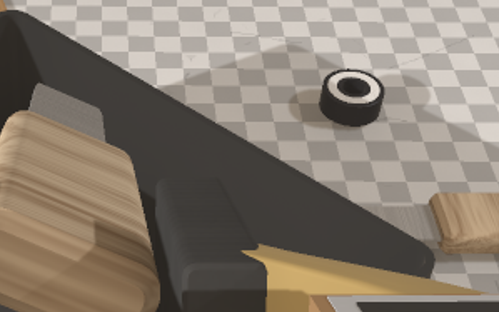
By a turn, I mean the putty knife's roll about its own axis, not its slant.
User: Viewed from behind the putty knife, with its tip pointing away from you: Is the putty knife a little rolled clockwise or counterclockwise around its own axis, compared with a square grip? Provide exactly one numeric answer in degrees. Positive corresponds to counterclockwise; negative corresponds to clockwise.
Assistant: -23.8
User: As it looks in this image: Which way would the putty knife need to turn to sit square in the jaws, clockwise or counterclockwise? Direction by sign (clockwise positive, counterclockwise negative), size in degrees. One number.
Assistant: -23.8
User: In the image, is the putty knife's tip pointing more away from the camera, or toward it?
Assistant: away
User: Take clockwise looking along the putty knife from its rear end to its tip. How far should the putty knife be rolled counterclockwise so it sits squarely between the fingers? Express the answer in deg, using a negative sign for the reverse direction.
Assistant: 23.8
